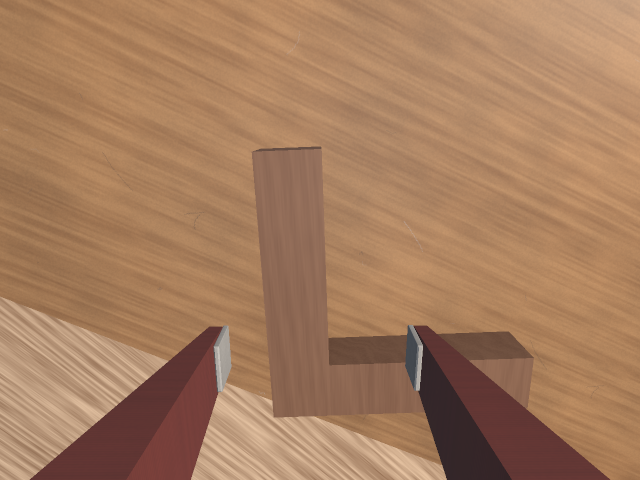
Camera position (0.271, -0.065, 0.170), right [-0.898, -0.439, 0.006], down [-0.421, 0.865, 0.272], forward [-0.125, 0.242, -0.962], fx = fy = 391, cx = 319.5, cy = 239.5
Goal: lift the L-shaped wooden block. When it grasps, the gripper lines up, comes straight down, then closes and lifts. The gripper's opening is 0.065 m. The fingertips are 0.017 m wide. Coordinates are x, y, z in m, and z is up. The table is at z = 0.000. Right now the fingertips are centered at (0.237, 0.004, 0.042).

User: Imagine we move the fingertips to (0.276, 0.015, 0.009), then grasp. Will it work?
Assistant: No.
